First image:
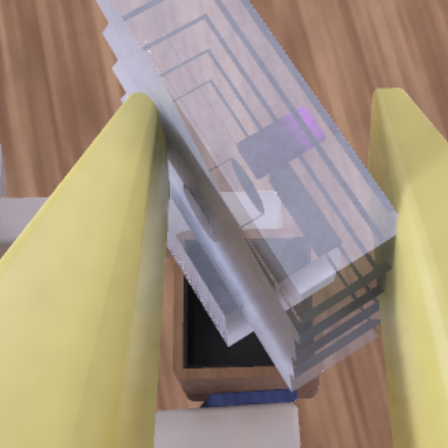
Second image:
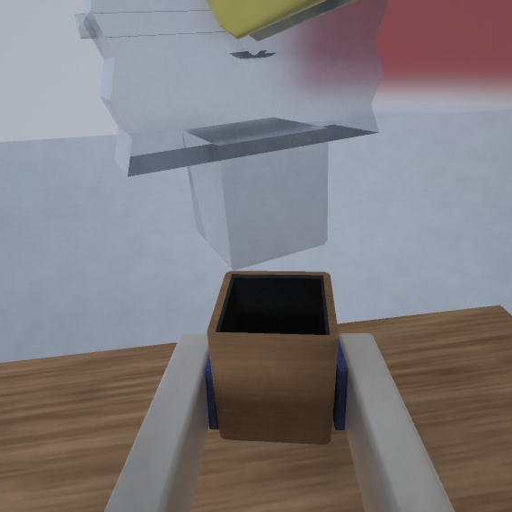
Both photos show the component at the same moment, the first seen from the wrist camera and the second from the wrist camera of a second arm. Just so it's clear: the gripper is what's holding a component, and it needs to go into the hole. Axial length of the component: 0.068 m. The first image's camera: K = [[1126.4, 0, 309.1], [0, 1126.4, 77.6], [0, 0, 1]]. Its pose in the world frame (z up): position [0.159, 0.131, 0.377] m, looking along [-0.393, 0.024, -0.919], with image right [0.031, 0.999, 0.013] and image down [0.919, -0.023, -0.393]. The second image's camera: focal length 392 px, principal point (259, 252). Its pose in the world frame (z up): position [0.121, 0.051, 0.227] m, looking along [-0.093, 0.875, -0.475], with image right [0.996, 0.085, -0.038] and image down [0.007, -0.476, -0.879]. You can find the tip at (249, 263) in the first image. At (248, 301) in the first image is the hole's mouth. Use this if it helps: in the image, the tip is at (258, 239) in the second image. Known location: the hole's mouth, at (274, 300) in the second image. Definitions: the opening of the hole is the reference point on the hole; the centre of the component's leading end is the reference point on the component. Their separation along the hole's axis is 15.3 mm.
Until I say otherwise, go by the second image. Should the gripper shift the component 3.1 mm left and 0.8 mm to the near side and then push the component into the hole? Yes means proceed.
No. That move goes the wrong way. Turn the component 31 degrees clockwise, as seen from its back end. Move the component 3.1 mm right and 0.8 mm to the near side. Then slide it straight in.

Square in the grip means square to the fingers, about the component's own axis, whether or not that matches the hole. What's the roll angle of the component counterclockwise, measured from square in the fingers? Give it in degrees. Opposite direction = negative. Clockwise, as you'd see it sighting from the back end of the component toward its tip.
31
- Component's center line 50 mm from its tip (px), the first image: (247, 156)
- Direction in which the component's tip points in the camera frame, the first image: [-0.04, 0.42, 0.90]
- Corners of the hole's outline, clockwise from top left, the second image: (234, 275), (320, 276), (326, 333), (218, 330)
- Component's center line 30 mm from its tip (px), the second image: (247, 86)
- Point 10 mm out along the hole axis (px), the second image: (273, 262)
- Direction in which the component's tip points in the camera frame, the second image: [0.07, 0.89, 0.44]
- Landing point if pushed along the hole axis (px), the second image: (261, 299)
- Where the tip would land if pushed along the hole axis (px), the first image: (251, 283)

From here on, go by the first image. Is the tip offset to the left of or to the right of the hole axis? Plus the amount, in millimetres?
Right, 0.5 mm

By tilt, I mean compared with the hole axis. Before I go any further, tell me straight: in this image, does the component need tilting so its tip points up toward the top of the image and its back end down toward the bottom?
Yes

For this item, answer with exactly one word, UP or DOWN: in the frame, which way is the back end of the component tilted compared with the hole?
UP
